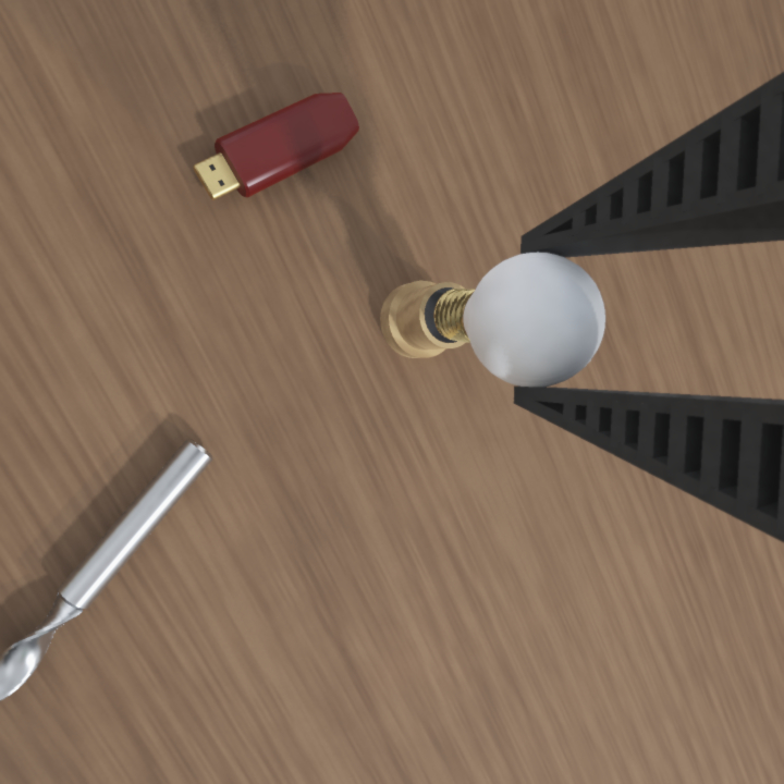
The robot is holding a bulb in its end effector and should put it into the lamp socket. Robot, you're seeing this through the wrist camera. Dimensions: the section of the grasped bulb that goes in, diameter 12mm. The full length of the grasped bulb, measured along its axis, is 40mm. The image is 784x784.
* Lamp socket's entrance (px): (449, 315)
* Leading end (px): (454, 314)
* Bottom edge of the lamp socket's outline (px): (453, 342)
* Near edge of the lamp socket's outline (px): (424, 319)
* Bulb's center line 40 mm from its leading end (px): (584, 324)
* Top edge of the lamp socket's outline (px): (445, 287)
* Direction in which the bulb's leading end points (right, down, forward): [-0.49, -0.15, 0.86]
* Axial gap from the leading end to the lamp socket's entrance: 0.0025 m
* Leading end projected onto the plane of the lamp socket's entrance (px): (448, 315)
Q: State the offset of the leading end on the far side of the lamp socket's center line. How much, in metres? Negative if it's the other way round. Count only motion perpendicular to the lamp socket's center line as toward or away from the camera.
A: -0.0001
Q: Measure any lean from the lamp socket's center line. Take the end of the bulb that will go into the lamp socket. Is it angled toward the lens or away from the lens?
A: Toward the lens
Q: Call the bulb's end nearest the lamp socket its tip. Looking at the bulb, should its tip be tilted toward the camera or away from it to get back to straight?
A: away
